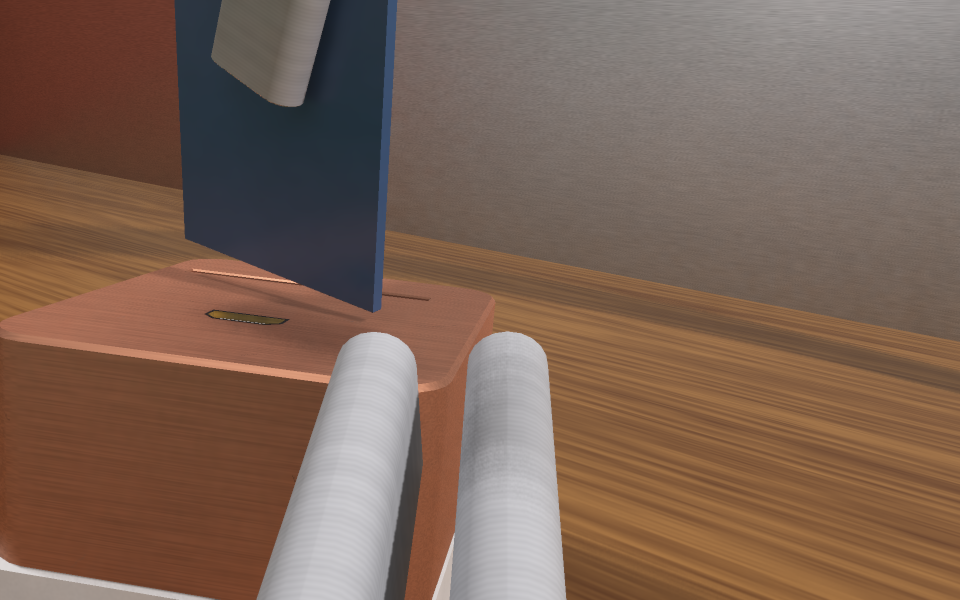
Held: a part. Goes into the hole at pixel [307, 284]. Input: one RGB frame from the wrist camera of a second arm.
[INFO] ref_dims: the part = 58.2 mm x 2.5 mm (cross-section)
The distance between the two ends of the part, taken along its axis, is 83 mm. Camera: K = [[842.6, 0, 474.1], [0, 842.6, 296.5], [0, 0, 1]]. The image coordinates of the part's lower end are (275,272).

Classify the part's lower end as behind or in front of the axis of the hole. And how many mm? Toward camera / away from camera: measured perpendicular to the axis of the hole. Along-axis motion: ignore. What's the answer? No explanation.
in front, 15 mm
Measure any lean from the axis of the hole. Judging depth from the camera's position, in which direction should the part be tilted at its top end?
Away from the camera's position
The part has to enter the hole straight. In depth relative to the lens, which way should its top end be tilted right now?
Away from the lens
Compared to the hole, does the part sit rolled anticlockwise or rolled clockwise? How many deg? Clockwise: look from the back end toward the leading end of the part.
clockwise, 26°
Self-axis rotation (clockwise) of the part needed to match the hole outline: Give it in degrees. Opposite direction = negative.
-26
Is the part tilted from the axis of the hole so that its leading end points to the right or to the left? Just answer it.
right
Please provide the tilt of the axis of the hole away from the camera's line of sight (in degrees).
78°
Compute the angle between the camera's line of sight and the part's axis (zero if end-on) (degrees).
68°
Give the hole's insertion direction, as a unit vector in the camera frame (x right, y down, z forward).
[-0.10, 0.97, 0.20]
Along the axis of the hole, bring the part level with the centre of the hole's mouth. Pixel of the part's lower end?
(274,296)
